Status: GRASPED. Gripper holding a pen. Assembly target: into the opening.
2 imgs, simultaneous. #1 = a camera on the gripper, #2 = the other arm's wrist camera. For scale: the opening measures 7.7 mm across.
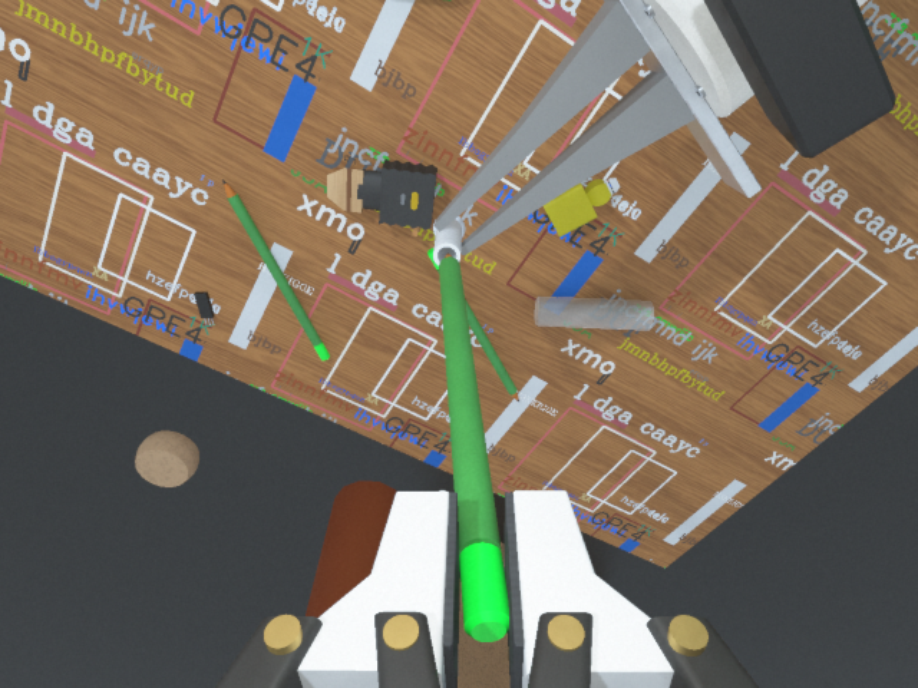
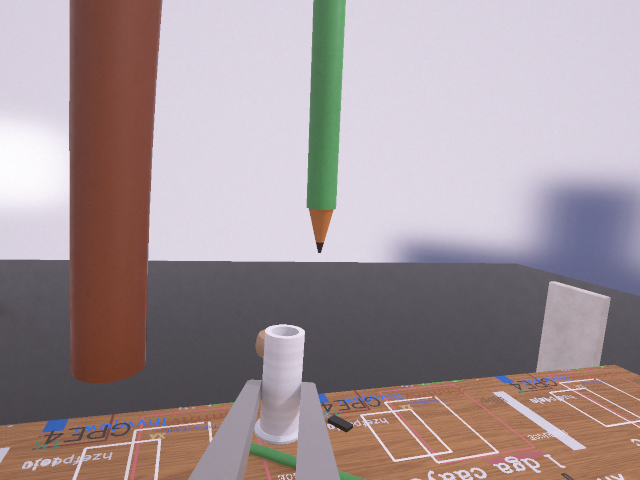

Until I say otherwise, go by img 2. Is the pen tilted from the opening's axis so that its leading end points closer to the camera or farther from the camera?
Farther
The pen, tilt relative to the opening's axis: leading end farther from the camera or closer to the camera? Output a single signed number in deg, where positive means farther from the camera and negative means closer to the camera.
4.3
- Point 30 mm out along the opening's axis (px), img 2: (291, 223)
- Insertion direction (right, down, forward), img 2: [-0.07, 0.99, 0.12]
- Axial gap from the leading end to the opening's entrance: 0.024 m
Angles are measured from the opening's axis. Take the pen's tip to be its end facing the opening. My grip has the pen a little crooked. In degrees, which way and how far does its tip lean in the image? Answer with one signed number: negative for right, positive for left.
-1.9°
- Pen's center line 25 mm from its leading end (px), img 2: (323, 149)
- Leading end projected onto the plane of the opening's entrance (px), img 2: (312, 345)
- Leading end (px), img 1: (448, 253)
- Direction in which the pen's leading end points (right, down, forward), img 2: [-0.04, 0.98, 0.20]
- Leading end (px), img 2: (319, 252)
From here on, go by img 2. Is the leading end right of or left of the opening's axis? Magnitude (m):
0.008 m right
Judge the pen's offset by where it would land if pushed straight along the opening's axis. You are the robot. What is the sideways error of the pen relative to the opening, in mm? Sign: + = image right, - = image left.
+8 mm
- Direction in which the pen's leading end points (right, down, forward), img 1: [-0.06, -0.52, 0.85]
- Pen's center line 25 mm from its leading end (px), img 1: (451, 284)
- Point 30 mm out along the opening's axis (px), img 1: (443, 291)
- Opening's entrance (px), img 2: (285, 331)
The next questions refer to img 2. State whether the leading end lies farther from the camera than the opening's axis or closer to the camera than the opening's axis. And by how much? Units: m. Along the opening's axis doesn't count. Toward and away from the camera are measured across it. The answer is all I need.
0.009 m closer
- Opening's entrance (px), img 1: (446, 256)
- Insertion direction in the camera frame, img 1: [0.02, -0.54, 0.84]
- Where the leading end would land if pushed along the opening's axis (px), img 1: (450, 228)
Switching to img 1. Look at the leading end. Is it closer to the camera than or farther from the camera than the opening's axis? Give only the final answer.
Closer
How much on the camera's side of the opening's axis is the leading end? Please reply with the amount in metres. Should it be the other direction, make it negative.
0.012
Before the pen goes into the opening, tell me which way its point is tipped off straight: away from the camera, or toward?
Away
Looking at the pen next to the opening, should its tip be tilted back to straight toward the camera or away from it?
Its tip should be tilted back toward the camera.
